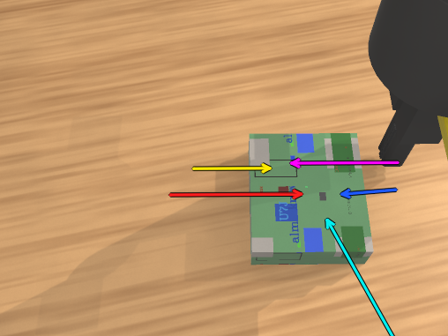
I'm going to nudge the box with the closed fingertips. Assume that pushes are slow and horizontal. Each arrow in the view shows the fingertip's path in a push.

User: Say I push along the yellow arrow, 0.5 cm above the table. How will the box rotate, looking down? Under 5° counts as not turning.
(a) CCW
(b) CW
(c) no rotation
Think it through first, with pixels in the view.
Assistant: The push goes from [193, 168] to [269, 168].
In the view, it goes mostly right.
The center of mass is at [305, 197]. Projected to the push's height, it's at [304, 201].
The push's line passes above the center of mass.
Pushing right, above the center of mass, turns it clockwise.
Answer: b
